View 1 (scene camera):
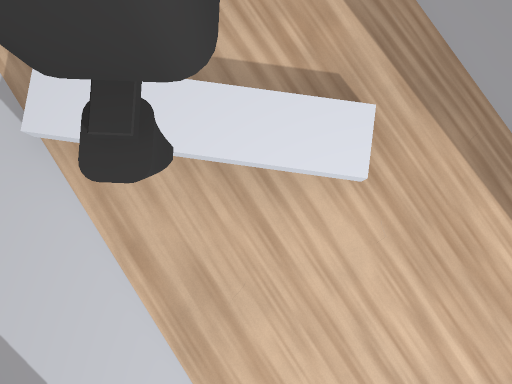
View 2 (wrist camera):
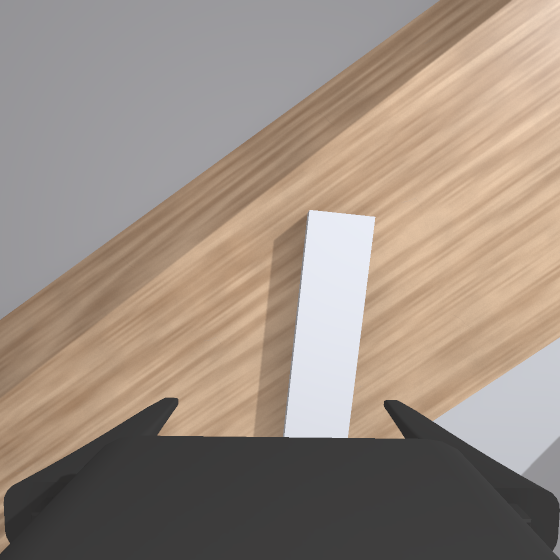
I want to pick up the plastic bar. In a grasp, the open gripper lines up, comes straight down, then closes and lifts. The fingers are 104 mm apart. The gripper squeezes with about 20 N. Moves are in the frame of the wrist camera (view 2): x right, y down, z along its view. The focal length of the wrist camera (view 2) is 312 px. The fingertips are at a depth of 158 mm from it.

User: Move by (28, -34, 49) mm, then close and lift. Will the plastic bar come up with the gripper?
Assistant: Yes
